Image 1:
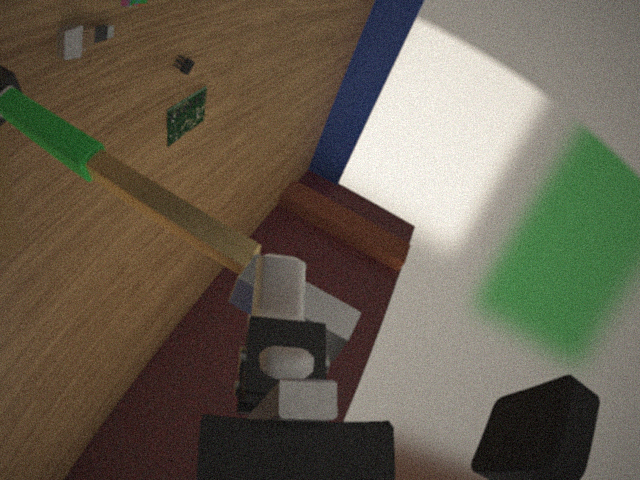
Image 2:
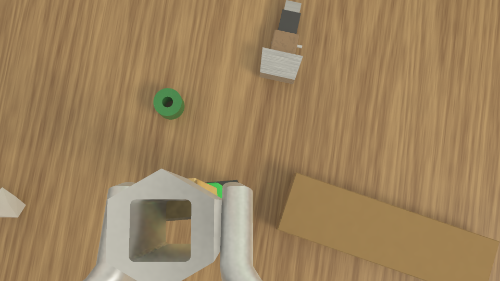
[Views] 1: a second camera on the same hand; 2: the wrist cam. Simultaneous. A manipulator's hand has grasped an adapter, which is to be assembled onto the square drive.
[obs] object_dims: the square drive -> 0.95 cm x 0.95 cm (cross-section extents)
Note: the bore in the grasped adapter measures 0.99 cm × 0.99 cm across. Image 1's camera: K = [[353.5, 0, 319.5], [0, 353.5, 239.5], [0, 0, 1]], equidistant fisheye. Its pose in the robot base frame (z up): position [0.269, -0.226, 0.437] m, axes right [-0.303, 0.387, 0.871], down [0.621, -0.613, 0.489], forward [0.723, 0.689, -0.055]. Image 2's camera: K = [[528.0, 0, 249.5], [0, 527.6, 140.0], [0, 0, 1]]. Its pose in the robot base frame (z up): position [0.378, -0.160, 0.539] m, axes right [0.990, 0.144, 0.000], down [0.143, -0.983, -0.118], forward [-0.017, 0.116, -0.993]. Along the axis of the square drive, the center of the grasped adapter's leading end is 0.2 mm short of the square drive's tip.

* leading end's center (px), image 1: x=244, y=277
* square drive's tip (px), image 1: x=253, y=262
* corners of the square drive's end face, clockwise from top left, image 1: x=260, y=246, x=259, y=257, x=246, y=277, x=246, y=266
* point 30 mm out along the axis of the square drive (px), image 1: x=334, y=308
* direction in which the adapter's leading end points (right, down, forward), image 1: [-0.87, -0.49, 0.05]
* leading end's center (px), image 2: x=187, y=222
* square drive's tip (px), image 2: x=177, y=199
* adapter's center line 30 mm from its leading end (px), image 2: x=167, y=228
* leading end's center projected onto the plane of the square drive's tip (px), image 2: x=187, y=222
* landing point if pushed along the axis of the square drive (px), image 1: x=244, y=277

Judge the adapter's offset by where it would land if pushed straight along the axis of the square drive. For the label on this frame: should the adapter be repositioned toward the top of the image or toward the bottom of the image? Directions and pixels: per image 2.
Top

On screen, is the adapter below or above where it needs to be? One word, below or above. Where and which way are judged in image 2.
below

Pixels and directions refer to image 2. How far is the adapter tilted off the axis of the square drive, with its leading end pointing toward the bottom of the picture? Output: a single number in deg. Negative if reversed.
0

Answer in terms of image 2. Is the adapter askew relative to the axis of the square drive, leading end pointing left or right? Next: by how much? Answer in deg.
0 degrees

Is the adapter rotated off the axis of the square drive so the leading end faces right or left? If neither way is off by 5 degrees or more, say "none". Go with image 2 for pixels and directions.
none

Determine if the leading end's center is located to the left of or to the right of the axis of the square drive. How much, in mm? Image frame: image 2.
right, 2.4 mm

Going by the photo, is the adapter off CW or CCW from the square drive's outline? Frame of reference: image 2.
It's off 5° CW.

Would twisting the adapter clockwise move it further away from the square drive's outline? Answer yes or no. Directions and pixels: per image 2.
Yes
